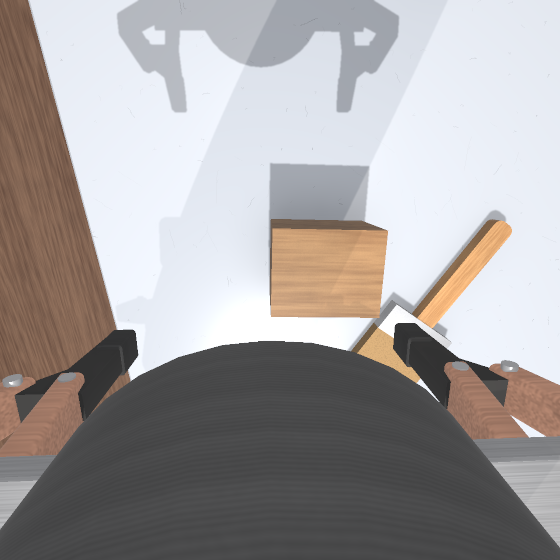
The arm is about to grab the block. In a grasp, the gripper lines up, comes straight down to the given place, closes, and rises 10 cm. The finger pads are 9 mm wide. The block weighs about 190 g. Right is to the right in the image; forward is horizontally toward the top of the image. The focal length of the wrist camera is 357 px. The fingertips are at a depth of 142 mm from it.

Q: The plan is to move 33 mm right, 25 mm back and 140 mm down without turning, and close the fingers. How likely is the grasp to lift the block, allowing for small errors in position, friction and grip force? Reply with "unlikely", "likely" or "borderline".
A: likely

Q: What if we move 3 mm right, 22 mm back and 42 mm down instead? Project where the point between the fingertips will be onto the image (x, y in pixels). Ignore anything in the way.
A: (271, 345)

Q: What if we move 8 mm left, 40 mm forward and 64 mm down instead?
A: (250, 222)
